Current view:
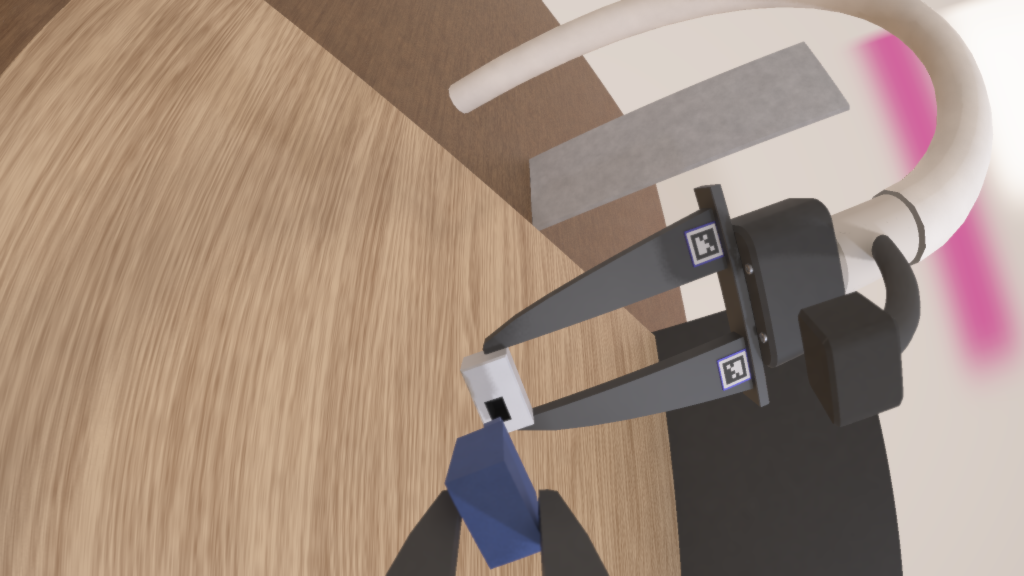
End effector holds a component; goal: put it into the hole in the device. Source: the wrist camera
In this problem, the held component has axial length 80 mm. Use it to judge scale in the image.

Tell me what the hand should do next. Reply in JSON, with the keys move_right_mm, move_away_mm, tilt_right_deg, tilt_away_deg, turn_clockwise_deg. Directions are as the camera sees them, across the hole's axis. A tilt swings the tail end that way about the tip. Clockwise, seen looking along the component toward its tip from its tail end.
{"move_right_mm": 0.1, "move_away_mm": -2.3, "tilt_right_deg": 0, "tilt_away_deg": 10, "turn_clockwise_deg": 2}
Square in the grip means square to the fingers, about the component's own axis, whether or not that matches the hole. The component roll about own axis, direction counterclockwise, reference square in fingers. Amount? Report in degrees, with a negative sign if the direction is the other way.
23
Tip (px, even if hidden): (497, 431)
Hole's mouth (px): (498, 410)
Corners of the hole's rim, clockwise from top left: (484, 402), (501, 396), (511, 418), (494, 424)
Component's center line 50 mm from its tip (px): (496, 476)
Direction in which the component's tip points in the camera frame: [-0.04, 0.02, 1.00]
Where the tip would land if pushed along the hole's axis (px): (497, 415)
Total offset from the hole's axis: 2.3 mm
